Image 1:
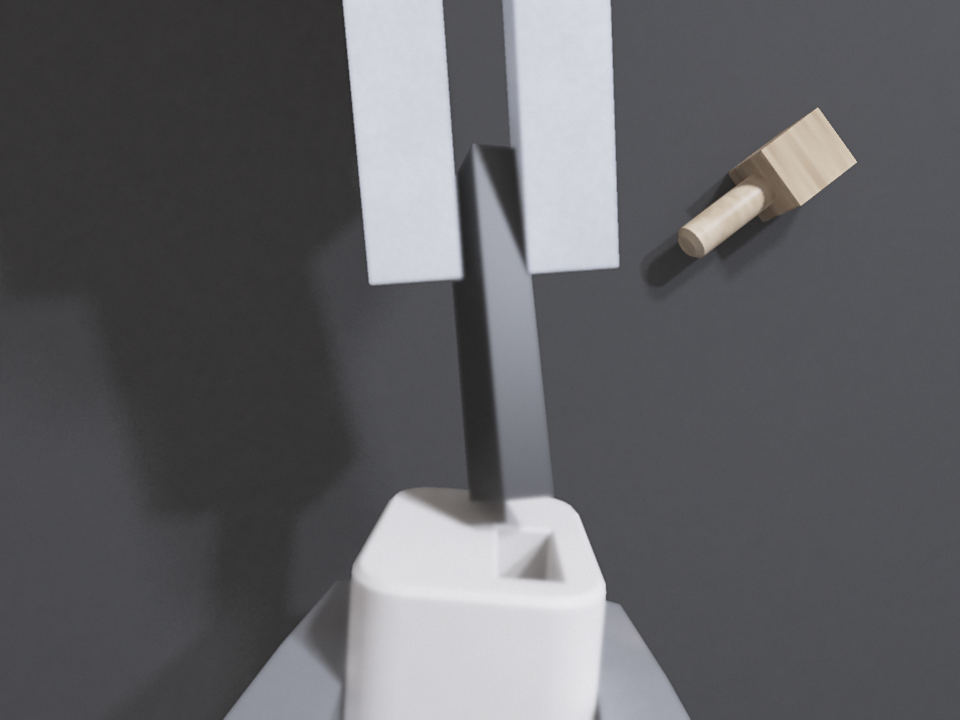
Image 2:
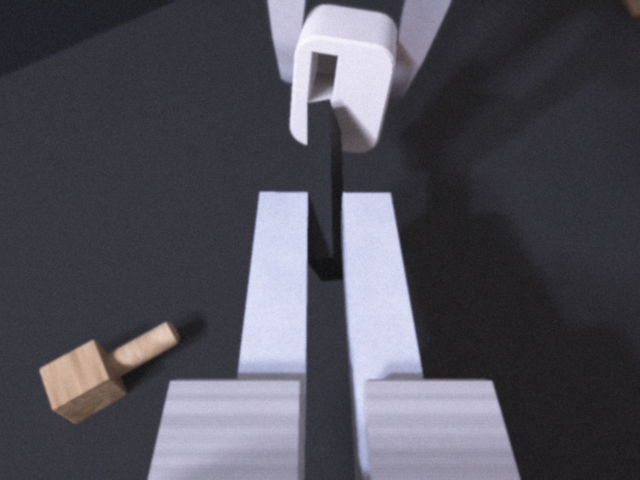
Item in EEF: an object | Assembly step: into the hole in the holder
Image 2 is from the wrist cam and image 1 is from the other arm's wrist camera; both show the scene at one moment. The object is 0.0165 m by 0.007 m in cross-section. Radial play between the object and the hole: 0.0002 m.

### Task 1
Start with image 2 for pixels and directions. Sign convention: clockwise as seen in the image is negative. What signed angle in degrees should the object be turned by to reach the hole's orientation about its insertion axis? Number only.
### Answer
-19
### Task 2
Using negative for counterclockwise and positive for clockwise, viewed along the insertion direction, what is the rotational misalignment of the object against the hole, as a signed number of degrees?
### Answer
-19°
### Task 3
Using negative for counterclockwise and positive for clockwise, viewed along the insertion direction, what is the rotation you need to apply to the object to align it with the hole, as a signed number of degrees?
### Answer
+19°
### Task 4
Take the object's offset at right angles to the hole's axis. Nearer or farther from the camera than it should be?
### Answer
farther
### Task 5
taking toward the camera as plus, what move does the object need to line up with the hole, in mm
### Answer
+10.5 mm
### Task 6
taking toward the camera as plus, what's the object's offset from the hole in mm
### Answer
-10.5 mm
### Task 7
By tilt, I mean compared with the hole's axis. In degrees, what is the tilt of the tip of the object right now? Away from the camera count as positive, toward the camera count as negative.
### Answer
-15°
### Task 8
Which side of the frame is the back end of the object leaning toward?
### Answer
Right
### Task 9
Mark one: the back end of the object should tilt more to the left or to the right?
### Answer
left
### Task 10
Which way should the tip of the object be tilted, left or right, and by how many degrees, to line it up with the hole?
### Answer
Right, 11 degrees
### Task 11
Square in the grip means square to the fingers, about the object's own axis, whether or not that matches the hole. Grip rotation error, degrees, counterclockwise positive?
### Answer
+15°
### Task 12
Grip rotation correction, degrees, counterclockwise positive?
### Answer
-15°
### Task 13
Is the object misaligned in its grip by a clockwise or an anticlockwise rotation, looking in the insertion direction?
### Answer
Anticlockwise
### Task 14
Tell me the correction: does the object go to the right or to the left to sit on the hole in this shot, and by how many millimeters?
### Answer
To the left, 3.3 millimeters
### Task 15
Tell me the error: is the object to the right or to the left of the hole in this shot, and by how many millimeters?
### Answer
To the right, 3.3 millimeters
